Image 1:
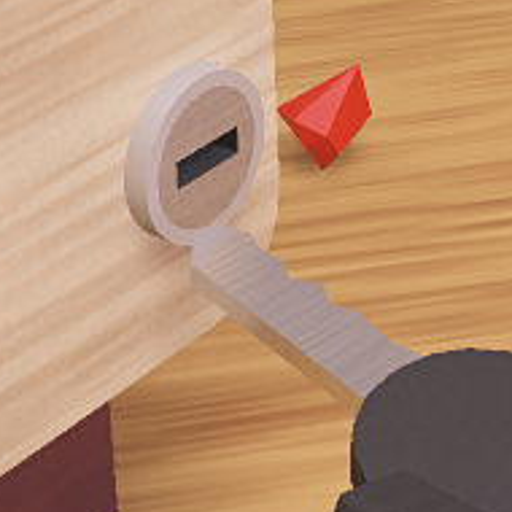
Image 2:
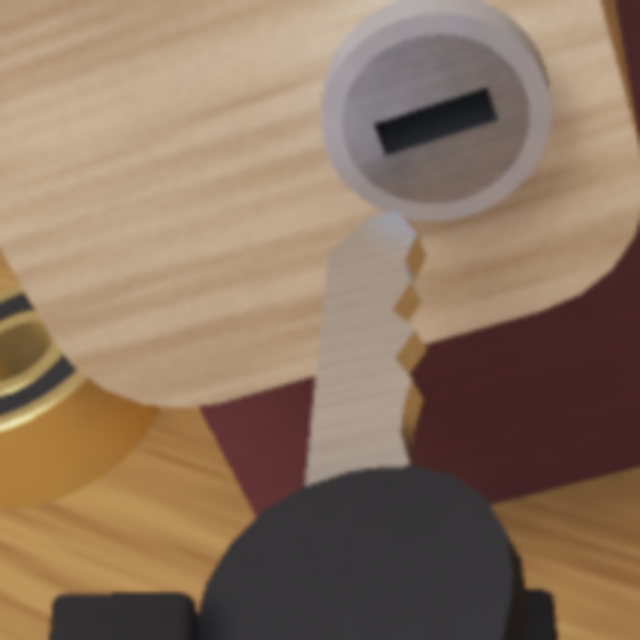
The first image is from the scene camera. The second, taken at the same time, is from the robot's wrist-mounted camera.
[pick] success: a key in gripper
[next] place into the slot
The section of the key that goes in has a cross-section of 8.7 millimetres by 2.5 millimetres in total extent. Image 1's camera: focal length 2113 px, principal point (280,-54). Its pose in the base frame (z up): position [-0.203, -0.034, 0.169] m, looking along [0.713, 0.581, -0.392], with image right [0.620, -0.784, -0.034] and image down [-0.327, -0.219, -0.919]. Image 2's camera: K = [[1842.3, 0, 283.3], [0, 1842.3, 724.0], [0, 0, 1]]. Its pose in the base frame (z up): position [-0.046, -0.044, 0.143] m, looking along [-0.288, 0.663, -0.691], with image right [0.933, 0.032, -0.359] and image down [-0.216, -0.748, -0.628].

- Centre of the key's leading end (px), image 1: (203,239)
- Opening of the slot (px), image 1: (207,157)
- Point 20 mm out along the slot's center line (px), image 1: (371,217)
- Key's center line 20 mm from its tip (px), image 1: (350,352)
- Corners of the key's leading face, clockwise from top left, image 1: (194,234), (214,223), (213,243), (192,254)
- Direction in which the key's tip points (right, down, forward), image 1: [-0.69, -0.43, 0.59]
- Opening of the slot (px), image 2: (435,121)
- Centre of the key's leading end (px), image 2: (387,225)
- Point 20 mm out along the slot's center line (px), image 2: (441,271)
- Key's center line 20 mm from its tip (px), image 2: (371,425)
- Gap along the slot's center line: 4 mm
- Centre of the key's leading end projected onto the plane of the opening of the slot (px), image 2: (387,196)
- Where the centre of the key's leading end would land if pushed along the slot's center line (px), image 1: (171,226)

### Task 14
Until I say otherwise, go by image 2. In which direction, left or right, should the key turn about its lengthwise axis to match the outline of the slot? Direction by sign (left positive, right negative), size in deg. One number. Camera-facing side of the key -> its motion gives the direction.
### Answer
-2

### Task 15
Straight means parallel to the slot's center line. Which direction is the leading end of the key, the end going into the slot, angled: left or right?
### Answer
right

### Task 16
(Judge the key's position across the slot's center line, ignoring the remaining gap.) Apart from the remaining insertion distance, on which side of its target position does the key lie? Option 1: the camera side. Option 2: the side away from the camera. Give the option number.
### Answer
2

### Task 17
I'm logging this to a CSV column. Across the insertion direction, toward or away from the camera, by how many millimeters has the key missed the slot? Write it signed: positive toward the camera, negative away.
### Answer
-6

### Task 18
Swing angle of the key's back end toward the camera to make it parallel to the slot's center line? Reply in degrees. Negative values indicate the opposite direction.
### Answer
13

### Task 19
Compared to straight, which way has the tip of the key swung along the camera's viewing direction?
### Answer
Toward the camera

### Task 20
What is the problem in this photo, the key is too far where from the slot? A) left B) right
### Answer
A

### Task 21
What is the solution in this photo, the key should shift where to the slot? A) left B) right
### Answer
B

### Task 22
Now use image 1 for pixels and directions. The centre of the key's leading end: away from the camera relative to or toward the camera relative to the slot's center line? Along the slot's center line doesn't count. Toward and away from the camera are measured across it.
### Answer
Toward

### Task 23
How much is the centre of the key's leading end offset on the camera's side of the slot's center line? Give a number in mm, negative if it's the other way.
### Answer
1
